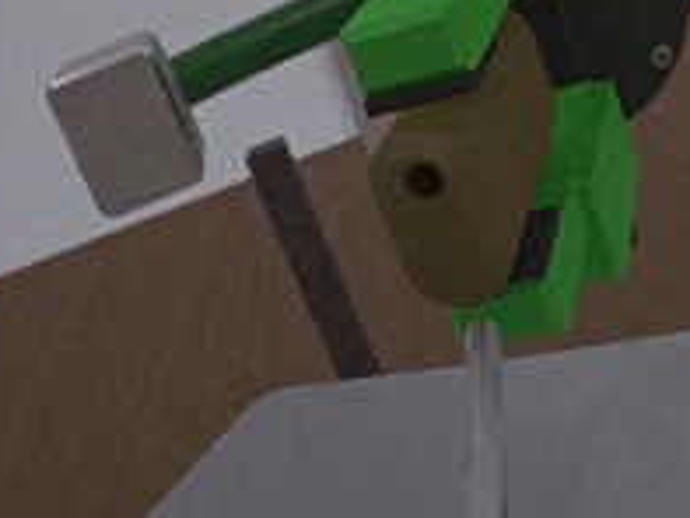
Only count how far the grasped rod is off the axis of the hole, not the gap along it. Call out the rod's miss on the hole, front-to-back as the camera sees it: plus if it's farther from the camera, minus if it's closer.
+16.7 mm
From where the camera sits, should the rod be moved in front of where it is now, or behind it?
in front
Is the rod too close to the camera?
No.
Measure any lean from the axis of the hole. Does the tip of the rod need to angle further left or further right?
Further right
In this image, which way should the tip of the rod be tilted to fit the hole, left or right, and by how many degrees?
Right, 11.4 degrees
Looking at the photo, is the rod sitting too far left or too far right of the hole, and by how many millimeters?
Too far right, 14.4 mm
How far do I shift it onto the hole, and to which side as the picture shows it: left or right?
14.4 mm to the left
